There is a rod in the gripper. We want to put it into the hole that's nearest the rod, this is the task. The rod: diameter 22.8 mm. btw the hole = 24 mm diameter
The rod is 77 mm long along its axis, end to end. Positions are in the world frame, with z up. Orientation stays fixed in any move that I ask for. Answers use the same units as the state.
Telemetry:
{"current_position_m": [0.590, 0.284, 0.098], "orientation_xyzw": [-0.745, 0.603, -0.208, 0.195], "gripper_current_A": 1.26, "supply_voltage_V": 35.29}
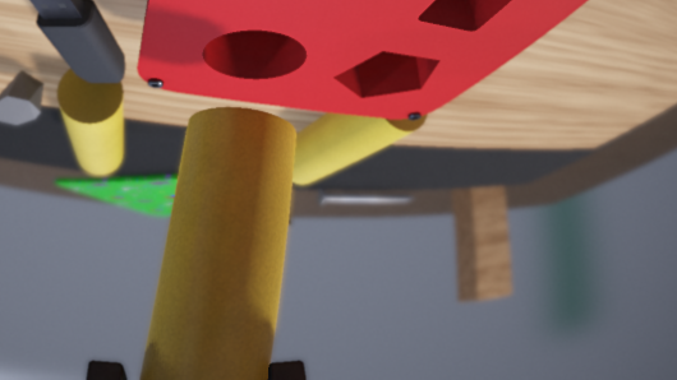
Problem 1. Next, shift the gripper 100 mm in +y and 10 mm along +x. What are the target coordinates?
[0.600, 0.384, 0.098]
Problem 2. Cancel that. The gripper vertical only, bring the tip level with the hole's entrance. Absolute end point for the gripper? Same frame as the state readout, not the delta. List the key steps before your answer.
Now at [0.590, 0.284, 0.098]
Move by [0.000, 0.000, -0.018]
x: 0.590 + 0.000 = 0.590
y: 0.284 + 0.000 = 0.284
z: 0.098 - 0.018 = 0.080
So: [0.590, 0.284, 0.080]
